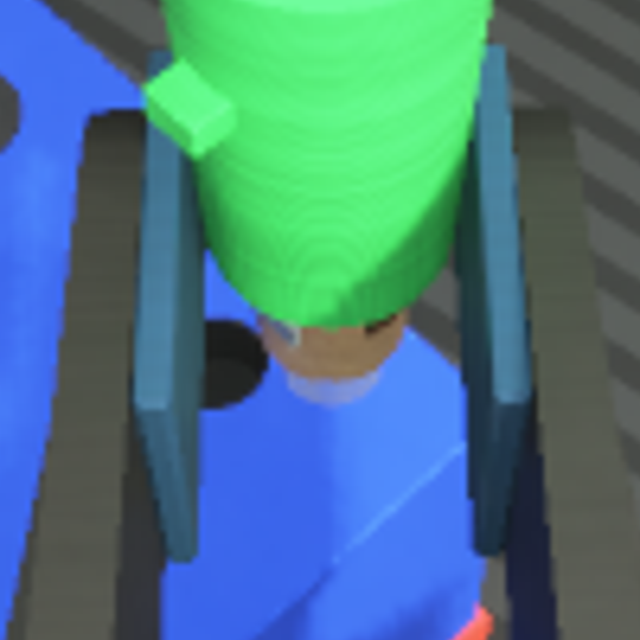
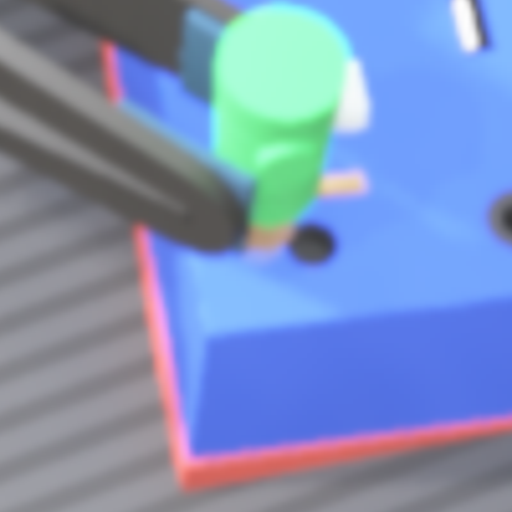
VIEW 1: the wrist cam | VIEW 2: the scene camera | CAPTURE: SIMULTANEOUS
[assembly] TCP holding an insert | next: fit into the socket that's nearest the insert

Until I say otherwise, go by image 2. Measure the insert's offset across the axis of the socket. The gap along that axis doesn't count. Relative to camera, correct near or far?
Far
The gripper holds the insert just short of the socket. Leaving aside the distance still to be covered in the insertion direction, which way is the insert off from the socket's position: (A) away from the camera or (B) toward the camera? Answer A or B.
B
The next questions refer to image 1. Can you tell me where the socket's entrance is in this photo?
(214, 361)
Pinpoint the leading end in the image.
(332, 360)
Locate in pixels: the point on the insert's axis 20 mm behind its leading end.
(330, 211)
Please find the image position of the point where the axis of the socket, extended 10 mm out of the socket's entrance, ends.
(206, 296)
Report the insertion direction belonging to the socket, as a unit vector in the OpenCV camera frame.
[-0.01, 0.56, 0.83]
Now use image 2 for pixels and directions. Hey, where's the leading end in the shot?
(257, 242)
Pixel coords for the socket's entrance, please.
(312, 244)
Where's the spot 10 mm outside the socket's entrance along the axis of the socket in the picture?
(318, 212)
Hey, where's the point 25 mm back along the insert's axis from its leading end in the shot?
(269, 158)
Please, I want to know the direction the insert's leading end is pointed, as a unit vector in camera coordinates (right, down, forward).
[-0.14, 0.56, 0.82]
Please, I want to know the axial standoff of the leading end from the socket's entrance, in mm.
9.0 mm
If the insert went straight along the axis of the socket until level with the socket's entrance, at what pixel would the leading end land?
(252, 271)
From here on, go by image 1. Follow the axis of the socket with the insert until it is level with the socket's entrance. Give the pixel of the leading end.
(333, 417)
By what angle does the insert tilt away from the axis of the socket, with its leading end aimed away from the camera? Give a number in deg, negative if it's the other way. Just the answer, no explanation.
0
